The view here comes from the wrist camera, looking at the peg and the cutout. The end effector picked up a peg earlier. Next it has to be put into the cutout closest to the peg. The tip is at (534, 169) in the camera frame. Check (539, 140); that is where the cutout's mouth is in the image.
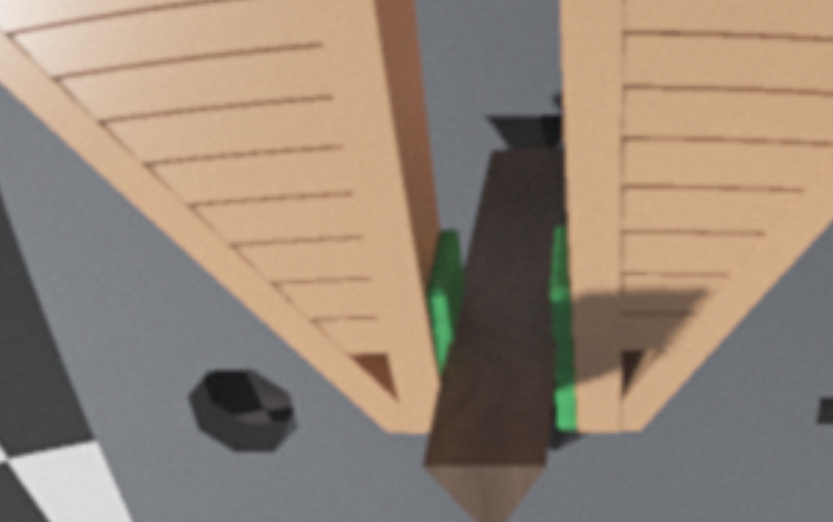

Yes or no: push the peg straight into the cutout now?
Yes. It's lined up and straight, so slide it straight in.
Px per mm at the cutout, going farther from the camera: 8.9
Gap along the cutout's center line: 6 mm
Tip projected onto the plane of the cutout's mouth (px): (539, 140)
